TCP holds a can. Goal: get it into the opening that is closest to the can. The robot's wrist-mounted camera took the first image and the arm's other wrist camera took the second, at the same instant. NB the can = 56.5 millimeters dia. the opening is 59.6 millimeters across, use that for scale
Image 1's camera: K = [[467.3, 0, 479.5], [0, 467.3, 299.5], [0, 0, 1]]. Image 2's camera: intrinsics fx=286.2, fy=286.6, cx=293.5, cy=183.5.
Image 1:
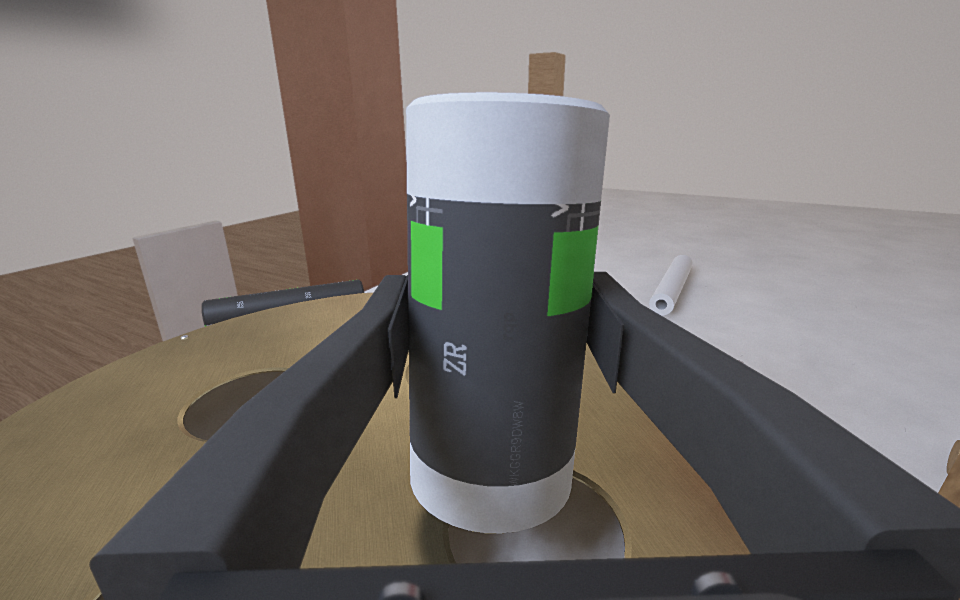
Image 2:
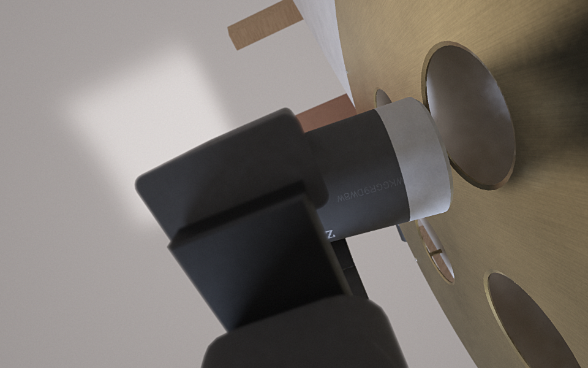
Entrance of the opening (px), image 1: (535, 525)
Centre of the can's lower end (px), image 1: (490, 477)
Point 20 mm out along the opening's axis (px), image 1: (537, 479)
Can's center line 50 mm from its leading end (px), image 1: (496, 346)
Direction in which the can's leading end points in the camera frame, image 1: [-0.03, 0.96, 0.28]
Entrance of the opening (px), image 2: (458, 119)
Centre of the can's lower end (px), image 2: (428, 153)
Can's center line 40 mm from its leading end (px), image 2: (346, 178)
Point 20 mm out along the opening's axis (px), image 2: (411, 138)
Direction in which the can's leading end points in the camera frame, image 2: [0.94, -0.29, -0.20]
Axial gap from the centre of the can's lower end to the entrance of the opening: 11.0 mm
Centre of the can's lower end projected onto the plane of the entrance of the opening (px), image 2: (450, 144)
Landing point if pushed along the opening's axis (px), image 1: (490, 501)
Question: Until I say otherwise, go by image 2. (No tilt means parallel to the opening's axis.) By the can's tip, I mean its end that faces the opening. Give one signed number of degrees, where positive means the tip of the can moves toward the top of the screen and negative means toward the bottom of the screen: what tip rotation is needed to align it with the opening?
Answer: 4.6
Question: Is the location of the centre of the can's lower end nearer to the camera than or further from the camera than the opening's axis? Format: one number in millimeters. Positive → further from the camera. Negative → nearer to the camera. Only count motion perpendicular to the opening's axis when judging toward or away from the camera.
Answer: 16.1
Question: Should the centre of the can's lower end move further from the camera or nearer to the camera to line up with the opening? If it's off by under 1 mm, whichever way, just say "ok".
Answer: Nearer
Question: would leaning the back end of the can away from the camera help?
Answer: no
